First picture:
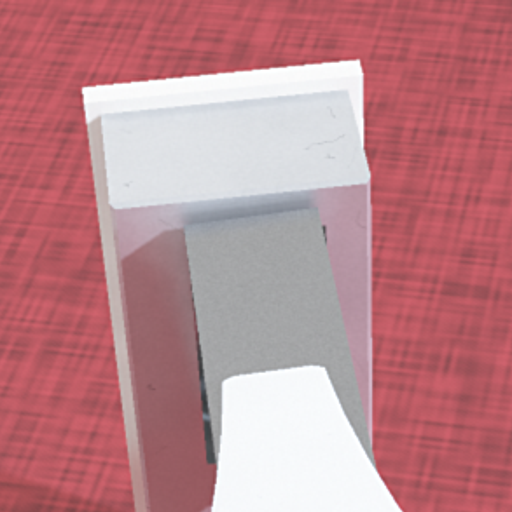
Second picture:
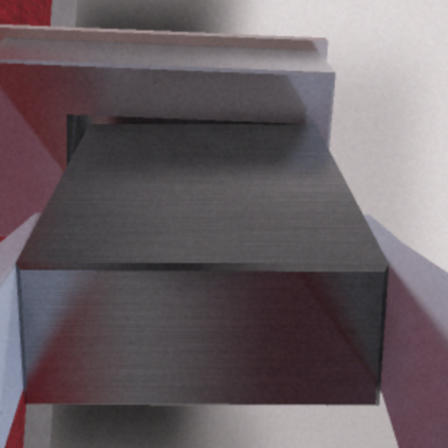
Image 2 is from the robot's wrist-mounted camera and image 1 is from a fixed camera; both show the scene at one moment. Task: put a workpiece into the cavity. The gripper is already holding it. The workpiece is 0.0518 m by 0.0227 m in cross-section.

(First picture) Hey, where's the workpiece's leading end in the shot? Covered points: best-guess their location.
[262, 331]
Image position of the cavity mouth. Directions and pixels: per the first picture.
[263, 350]
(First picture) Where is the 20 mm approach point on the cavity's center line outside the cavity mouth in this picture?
[276, 425]
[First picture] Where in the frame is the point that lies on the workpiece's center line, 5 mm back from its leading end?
[266, 349]
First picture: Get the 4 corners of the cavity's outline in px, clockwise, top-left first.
[187, 239], [326, 225], [331, 450], [206, 464]
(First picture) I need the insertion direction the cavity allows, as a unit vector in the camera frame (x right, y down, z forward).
[-0.11, -0.70, 0.70]
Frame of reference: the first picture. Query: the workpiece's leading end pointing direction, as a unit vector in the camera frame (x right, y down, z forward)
[-0.11, -0.70, 0.70]
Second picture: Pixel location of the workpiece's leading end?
[202, 169]
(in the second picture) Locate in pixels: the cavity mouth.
[179, 167]
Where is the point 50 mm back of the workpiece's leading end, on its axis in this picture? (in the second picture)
[202, 276]
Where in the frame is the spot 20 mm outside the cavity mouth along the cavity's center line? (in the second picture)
[176, 200]
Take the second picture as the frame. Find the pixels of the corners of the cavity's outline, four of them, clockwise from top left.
[66, 114], [295, 123], [288, 218], [66, 209]
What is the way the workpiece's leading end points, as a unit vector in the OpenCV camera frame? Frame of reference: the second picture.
[0.00, -0.22, 0.97]
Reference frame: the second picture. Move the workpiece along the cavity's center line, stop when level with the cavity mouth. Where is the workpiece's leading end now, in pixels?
[202, 168]
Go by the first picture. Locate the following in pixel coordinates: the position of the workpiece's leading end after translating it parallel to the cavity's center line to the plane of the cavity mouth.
[262, 327]
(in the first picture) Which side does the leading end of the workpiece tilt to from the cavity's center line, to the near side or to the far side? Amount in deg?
0.0°
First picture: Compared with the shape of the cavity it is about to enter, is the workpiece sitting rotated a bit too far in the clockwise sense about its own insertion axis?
No
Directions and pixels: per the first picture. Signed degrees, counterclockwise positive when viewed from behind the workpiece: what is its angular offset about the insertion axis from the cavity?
+2.2
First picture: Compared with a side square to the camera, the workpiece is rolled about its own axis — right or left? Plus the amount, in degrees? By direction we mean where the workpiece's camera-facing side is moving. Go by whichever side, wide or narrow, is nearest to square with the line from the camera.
right, 3.1°
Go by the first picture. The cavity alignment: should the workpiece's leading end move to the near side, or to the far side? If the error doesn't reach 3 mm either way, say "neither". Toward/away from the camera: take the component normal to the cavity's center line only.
far side
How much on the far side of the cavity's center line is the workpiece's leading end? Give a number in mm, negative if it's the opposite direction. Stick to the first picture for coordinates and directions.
-5
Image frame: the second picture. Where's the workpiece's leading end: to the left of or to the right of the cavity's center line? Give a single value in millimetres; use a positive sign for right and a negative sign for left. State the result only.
6
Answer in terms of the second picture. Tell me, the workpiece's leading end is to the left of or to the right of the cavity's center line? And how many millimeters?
right, 6 mm
